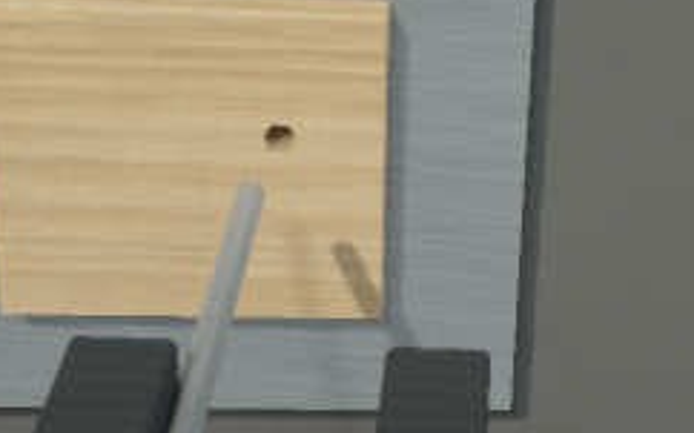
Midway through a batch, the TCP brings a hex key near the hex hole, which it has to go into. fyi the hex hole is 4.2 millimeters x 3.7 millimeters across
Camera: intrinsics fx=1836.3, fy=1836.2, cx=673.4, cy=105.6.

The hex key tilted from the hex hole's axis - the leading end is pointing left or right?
right

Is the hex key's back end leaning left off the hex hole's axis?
yes

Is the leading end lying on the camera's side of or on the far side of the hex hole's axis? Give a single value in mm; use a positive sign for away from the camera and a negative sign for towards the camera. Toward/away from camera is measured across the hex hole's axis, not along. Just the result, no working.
-2.9

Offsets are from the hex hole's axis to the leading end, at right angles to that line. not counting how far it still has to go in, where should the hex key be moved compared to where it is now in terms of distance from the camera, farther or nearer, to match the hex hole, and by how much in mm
farther, 2.9 mm

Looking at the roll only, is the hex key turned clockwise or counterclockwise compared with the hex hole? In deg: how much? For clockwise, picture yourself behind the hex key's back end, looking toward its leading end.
Can't tell exactly from this view: probably between 23° clockwise and 5° counterclockwise. A closer look or another angle would help.

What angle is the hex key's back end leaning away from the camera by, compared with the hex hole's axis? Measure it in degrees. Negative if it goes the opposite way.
1

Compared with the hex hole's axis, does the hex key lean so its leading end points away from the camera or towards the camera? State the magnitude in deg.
towards, 1°
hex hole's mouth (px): (279, 138)
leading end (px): (251, 192)
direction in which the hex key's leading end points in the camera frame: [-0.07, -0.45, 0.89]
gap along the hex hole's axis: 20.2 mm
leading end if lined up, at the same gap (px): (265, 216)
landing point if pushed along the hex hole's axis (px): (266, 115)
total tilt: 3°
